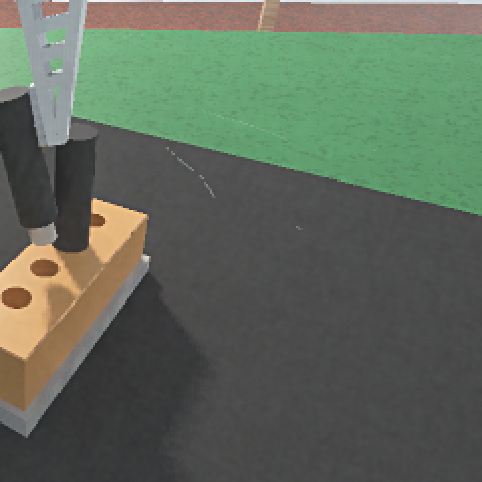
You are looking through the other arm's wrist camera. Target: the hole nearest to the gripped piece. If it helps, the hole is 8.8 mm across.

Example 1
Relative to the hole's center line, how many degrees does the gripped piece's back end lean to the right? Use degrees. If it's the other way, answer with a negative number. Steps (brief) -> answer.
Leading end at (44, 239)
30 mm back along its center line: (21, 147)
If it were straight, that would be at (47, 146)
The difference has a component of 26.8 px to the left
At about 3.72 px/mm, that's 26.8 / 3.72 = 7.2 mm
Its back end leans asin(7.2 / 30) = 14° that way, so its leading end points to the right
=> -14
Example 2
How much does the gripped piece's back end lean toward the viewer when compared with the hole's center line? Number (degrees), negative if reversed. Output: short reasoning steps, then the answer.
If it were straight, the gripped piece would be seen about 55° from end-on
It's seen about 58° from end-on
Its back end leans 58 - 55 = 3° away from the viewer, so its leading end points toward the viewer
=> -3
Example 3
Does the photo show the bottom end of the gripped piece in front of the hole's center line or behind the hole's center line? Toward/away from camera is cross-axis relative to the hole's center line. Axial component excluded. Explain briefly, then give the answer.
Leading end at (44, 239), hole at (45, 268)
Gap along the axis ≈ 8.1 mm
Pushed straight in, it lands at (43, 261)
Its miss has a component of 6.9 px away from the viewer
Scale that way ≈ 2.05 px/mm
Offset = 6.9 / 2.05 = 3.4 mm
=> behind
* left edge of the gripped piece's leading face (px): (31, 241)
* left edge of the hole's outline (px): (30, 267)
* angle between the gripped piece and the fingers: 9°
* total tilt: 14°
